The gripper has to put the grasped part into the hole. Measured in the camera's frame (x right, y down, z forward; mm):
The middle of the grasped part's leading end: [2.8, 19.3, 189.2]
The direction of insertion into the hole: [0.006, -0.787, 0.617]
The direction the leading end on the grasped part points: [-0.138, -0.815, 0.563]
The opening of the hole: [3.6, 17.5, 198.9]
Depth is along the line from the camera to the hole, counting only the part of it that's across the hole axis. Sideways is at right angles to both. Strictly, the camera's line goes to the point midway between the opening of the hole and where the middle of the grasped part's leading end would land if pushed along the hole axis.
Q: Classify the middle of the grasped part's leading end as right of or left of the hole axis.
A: Left
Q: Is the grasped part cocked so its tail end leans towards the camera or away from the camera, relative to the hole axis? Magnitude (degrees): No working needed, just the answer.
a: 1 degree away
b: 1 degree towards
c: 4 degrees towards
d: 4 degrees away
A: d
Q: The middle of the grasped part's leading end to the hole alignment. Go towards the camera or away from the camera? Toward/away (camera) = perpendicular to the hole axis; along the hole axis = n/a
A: Away
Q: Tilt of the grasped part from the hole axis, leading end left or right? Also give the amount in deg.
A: 8 degrees left
